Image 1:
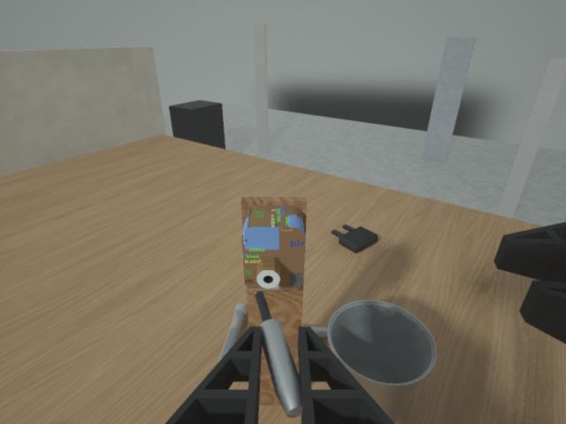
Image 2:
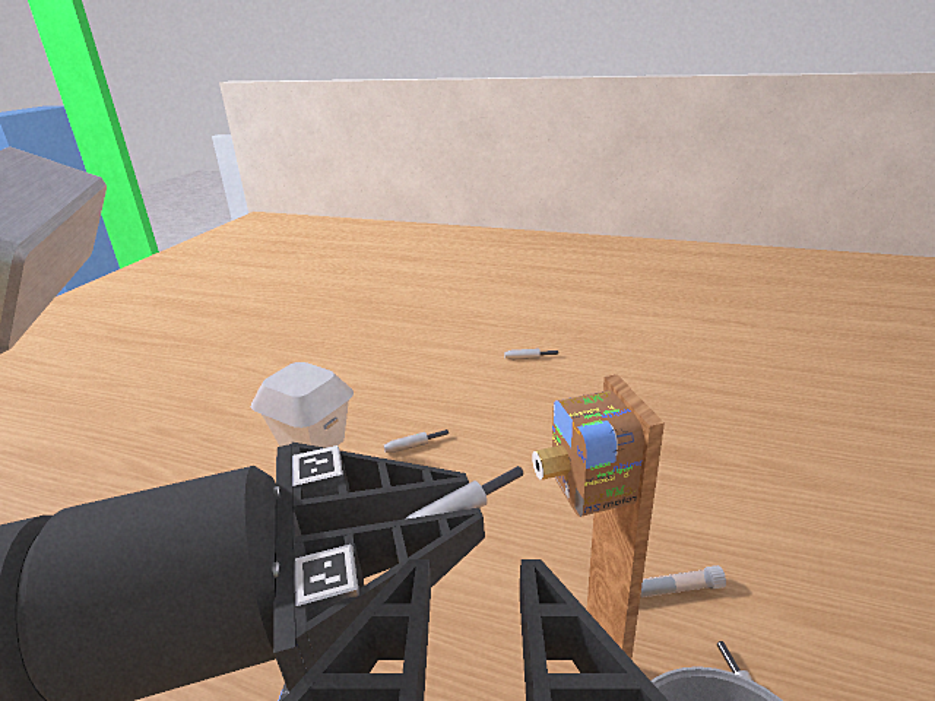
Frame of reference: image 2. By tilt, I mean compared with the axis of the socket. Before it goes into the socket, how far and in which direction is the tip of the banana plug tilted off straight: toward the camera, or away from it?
8.8° away from the camera
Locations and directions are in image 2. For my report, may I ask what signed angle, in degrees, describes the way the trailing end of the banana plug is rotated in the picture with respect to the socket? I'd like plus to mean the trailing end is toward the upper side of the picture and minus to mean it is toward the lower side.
-14.4°
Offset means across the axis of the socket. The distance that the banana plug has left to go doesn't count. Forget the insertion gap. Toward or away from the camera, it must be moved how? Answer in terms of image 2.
Toward the camera
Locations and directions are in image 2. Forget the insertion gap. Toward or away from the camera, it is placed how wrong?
Too far away from the camera
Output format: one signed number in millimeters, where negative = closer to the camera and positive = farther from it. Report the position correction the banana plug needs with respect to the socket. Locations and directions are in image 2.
-6
